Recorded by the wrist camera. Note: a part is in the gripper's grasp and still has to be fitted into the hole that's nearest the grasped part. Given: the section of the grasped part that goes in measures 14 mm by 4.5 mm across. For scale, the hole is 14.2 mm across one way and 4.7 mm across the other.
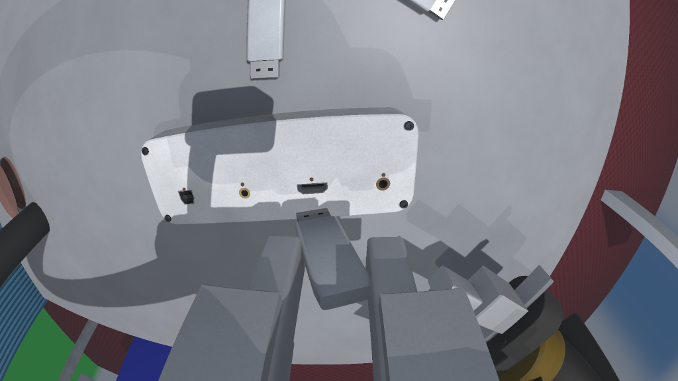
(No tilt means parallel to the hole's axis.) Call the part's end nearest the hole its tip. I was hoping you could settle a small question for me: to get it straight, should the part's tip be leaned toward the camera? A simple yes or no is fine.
Yes
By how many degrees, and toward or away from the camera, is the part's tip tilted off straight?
3 degrees, away from the camera.
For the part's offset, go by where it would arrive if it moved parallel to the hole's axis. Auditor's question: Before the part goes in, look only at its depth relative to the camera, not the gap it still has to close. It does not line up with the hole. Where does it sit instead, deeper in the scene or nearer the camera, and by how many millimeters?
Deeper in the scene, 3.1 mm
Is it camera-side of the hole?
No.
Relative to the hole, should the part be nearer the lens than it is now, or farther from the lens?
Nearer
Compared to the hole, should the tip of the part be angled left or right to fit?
Right.
